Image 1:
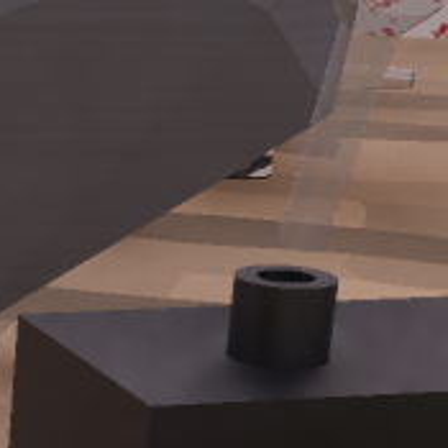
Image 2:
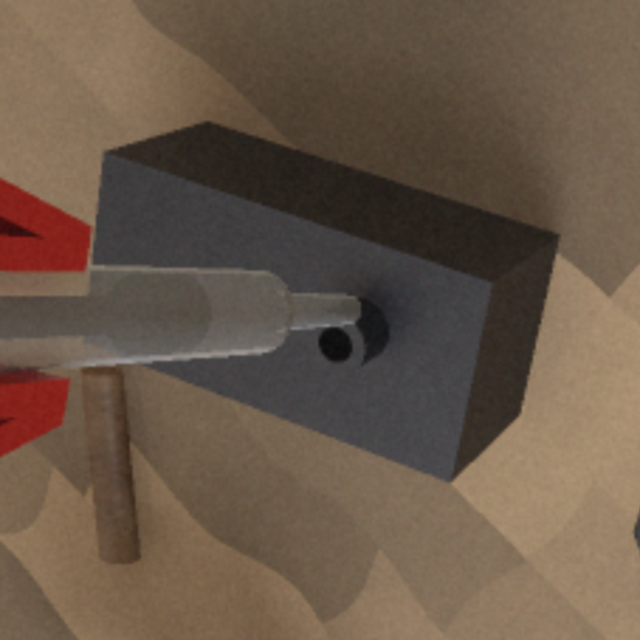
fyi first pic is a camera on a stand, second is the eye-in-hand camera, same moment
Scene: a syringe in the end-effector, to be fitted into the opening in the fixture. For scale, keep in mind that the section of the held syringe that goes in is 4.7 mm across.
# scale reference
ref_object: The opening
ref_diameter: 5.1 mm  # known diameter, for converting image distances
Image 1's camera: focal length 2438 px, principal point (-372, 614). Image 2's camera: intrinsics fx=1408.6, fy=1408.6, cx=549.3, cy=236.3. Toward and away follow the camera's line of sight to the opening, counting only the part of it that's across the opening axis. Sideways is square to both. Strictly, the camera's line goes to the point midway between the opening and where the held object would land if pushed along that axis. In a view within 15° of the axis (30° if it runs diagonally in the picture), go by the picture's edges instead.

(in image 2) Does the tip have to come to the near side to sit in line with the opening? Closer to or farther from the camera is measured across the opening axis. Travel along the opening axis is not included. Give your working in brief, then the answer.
Image 2: tip at (348, 309), opening at (335, 344)
Image 1: tip at (299, 242), opening at (286, 276)
Let g be the gap along the axis, d the offset away from image 2's camera, and s the offset downward in image 2
s ≈ -3.0 mm
In image 2 it looks -3.8 mm out along the axis: 0.57 g + 0.82 d + 0.01 s = -3.8
In image 1 it looks 2.9 mm out along the axis: 0.98 g + 0.21 d + 0.06 s = 2.9
Solving: g = 4.9 mm, d = -8.0 mm
Answer: No
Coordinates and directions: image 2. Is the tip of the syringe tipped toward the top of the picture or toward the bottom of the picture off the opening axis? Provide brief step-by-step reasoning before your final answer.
Tip at (348, 309)
50 mm back along its center line: (102, 315)
If it were straight, that would be at (103, 458)
The difference has a component of 121.0 px toward the top of the picture
At about 10.42 px/mm, that's 121.0 / 10.42 = 11.6 mm
Its rear end leans asin(11.6 / 50) = 13° that way, so its tip points toward the bottom of the picture
Answer: Down
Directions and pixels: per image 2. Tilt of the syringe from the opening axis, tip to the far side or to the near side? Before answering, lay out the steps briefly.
Tip at (348, 309)
50 mm back along its center line: (102, 315)
If it were straight, that would be at (103, 458)
The difference has a component of 61.9 px to the near side
At about 8.01 px/mm, that's 61.9 / 8.01 = 7.7 mm
Its rear end leans asin(7.7 / 50) = 9° that way, so its tip points to the far side
Answer: Far side
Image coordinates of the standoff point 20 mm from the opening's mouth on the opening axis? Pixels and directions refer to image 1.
(312, 44)
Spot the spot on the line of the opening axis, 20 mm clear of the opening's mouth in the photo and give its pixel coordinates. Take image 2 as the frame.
(256, 395)
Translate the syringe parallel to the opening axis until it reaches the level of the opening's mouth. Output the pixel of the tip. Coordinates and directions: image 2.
(366, 299)
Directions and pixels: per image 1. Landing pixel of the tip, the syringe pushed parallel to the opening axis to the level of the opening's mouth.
(293, 299)
